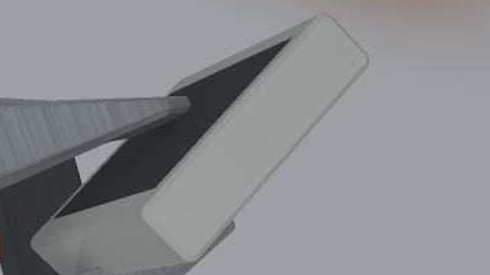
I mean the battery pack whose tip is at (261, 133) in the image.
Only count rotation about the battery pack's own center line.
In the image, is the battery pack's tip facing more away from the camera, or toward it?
toward
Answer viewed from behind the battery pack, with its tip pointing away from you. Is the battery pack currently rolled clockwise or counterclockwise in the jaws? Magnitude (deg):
clockwise, 27.7°
